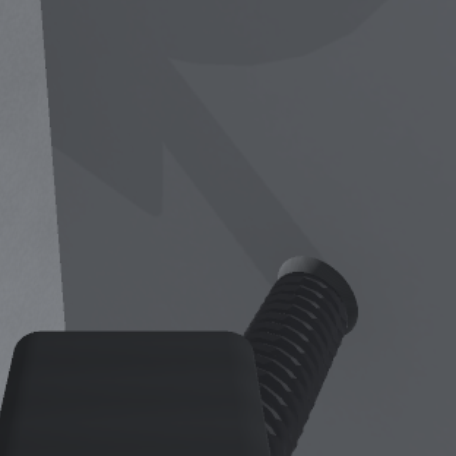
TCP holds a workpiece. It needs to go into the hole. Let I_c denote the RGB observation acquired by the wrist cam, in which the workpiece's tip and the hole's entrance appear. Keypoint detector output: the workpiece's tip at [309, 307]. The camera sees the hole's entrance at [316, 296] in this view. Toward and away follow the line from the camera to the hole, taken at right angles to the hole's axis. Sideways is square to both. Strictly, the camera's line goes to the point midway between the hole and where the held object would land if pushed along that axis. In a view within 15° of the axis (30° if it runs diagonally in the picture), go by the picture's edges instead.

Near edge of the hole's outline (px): [335, 269]

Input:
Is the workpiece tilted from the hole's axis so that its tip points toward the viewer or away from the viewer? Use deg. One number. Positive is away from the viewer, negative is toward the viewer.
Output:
6

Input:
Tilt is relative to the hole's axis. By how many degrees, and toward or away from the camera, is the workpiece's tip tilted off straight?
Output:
6 degrees, away from the camera.

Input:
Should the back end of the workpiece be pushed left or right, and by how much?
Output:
Left, 5°

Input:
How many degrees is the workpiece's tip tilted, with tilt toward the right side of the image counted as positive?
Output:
-5°
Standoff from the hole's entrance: 1.7 mm
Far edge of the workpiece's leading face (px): [291, 332]
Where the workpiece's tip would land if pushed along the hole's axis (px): [317, 296]
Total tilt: 7 deg
